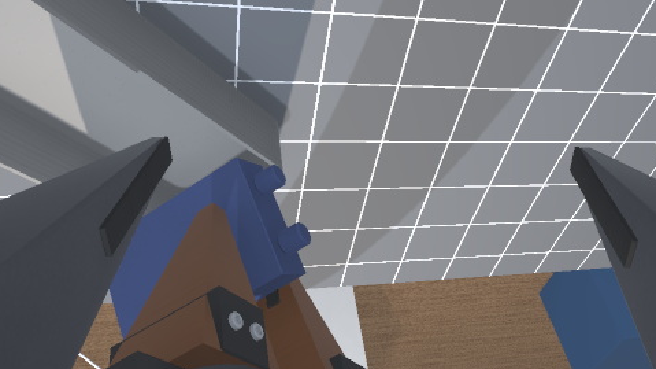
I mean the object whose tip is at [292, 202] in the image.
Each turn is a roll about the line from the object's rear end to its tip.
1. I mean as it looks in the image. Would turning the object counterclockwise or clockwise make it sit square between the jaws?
Clockwise
